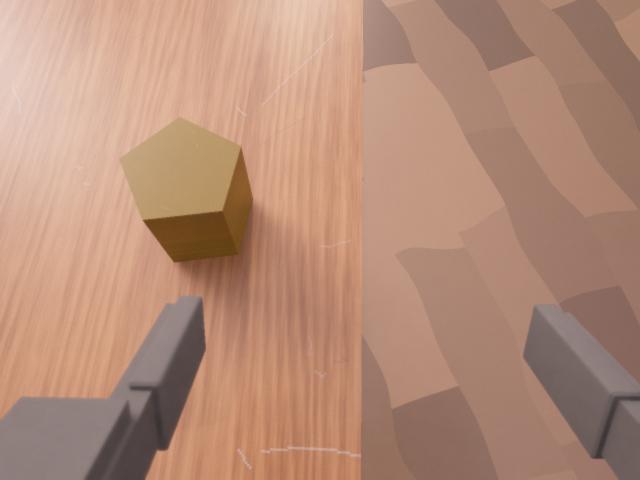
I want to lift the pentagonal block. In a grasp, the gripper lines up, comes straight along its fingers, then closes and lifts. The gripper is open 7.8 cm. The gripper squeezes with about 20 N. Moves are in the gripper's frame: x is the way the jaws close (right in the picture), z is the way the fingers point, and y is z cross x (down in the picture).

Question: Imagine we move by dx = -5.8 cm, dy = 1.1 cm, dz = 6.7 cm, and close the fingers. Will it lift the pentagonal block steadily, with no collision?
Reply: Yes
